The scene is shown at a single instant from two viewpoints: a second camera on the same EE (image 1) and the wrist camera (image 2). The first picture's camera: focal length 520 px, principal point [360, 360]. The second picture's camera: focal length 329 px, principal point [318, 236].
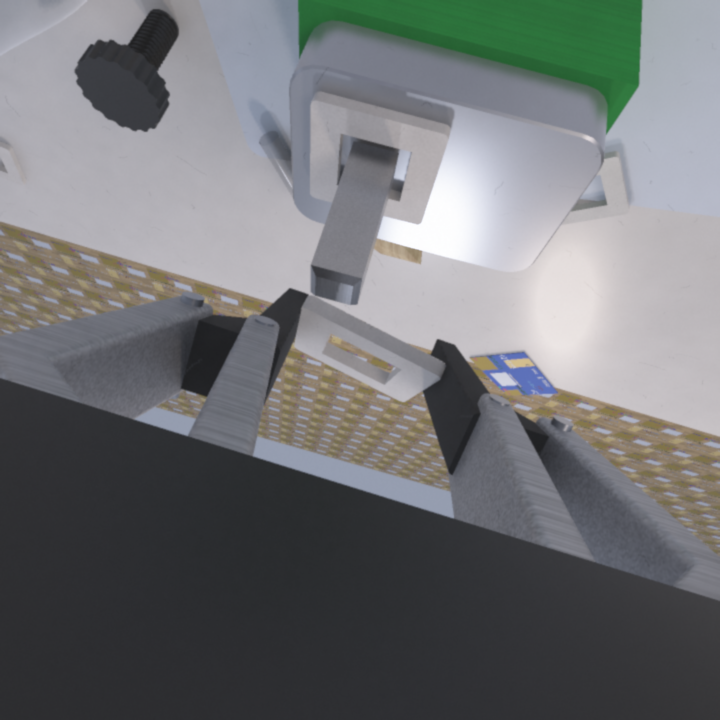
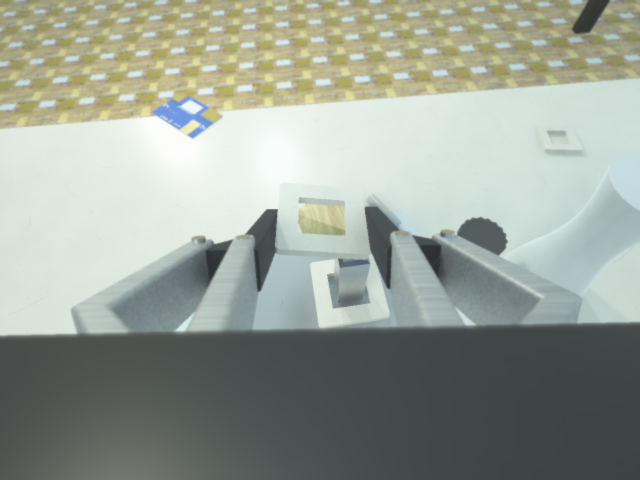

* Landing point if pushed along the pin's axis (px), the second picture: [321, 232]

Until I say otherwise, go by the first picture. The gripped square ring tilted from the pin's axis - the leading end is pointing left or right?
Right

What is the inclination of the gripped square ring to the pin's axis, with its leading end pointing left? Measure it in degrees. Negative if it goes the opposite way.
-10

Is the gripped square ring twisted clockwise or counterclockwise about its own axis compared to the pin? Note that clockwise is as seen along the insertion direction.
Clockwise

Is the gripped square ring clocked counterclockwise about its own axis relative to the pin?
No
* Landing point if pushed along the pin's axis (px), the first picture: [372, 322]
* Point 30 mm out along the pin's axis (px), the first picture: [304, 383]
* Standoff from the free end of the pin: 9.3 mm
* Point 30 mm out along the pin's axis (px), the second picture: [356, 215]
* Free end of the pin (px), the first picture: [333, 291]
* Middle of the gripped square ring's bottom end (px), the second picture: [321, 221]
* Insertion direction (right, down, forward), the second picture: [0.03, 0.52, 0.85]

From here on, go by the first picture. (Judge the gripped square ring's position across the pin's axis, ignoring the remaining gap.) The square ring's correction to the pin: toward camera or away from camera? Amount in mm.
Toward camera, 12.0 mm.

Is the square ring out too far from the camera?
Yes

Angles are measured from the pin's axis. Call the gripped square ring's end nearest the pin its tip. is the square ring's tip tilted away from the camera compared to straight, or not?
no
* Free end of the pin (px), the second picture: [352, 250]
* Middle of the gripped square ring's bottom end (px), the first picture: [365, 348]

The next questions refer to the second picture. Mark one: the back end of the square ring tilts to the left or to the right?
right

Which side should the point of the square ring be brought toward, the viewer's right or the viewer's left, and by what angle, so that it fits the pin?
The viewer's right, 9°
